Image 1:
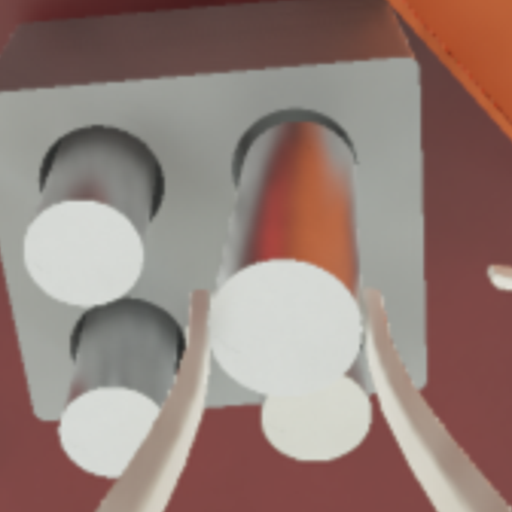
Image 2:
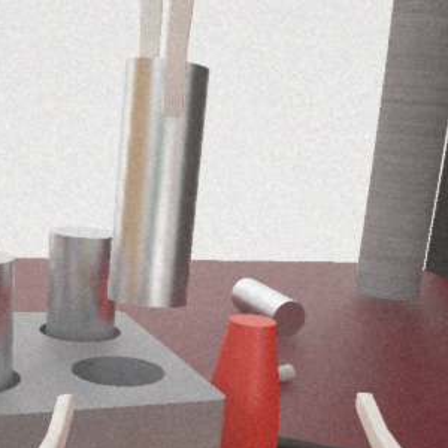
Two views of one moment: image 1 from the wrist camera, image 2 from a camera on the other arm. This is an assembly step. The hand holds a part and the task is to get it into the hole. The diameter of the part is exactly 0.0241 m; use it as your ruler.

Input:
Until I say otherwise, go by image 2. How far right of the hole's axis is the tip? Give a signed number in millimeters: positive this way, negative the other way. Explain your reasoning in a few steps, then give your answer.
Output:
Tip at (147, 300), hole at (118, 370)
Gap along the axis ≈ 22.3 mm
Pushed straight in, it lands at (142, 369)
Its miss has a component of 23.5 px right
Scale that way ≈ 3.23 px/mm
Offset = 23.5 / 3.23 = 7.3 mm
So: 7.3
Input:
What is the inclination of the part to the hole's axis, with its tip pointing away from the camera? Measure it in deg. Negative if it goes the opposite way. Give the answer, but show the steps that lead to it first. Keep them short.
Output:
If it were straight, the part would be seen about 77° from end-on
It's seen about 82° from end-on
Its tail end leans 82 - 77 = 5° away from the camera, so its tip points towards the camera
So: -5
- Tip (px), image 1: (299, 176)
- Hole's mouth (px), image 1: (294, 167)
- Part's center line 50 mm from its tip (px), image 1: (289, 280)
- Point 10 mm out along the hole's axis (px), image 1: (296, 185)
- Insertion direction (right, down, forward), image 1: [-0.02, -0.45, 0.89]
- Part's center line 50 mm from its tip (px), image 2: (162, 130)
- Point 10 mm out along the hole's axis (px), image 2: (120, 339)
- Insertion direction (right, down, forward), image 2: [-0.09, 0.95, 0.30]
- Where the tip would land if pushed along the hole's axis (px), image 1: (294, 137)
